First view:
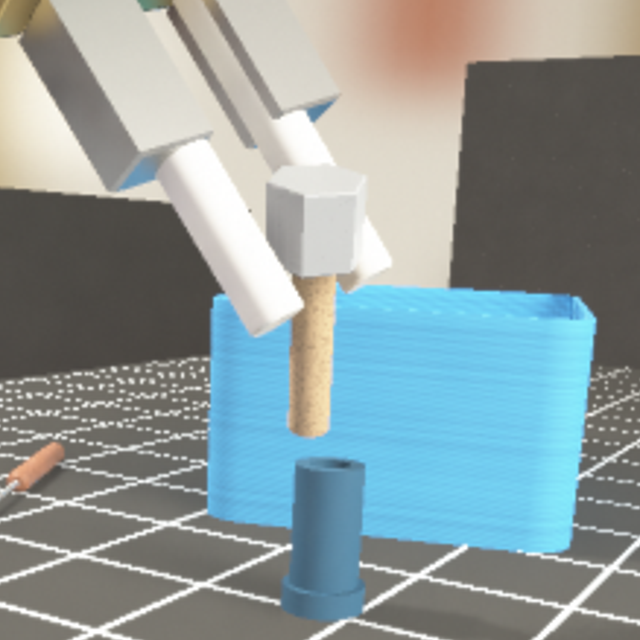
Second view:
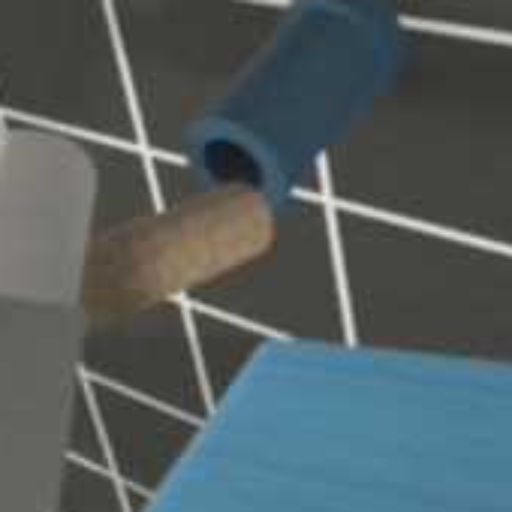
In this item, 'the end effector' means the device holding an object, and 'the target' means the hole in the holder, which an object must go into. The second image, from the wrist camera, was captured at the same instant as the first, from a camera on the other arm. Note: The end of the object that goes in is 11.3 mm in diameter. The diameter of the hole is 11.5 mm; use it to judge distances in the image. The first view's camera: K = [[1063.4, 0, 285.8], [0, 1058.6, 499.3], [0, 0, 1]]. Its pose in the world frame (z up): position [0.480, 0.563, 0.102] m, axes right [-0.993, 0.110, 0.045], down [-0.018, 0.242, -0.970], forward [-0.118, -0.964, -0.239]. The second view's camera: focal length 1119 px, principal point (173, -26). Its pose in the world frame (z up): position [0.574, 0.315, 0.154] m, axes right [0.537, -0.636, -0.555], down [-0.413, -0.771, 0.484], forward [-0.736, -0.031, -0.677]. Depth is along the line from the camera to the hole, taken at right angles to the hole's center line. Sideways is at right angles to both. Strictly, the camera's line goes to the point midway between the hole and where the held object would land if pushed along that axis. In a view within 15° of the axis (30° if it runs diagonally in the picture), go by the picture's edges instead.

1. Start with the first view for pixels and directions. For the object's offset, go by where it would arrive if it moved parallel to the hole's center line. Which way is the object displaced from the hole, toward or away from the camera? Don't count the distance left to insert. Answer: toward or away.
away

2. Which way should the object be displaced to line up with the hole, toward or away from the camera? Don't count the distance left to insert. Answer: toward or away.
toward

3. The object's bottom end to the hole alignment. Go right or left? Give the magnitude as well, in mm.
6.6 mm right

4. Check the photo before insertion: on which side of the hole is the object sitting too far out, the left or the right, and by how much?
The left, 6.6 mm

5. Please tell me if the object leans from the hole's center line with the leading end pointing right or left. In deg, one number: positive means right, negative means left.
+1

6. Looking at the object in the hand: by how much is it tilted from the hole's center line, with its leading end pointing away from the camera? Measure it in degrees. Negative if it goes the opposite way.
+22
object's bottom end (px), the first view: (308, 426)
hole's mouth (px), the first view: (330, 463)
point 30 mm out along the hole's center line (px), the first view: (336, 355)
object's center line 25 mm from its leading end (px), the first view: (311, 346)
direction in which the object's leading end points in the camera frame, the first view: [-0.02, 0.81, 0.58]
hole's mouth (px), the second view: (232, 167)
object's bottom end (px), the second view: (244, 218)
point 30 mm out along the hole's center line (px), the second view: (124, 292)
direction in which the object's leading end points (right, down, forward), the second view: [0.71, -0.14, 0.69]
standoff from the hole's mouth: 9.3 mm
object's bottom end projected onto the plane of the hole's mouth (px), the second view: (274, 181)
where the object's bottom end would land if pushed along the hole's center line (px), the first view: (306, 459)

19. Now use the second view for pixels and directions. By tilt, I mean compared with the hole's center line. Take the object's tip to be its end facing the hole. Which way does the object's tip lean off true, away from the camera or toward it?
Away
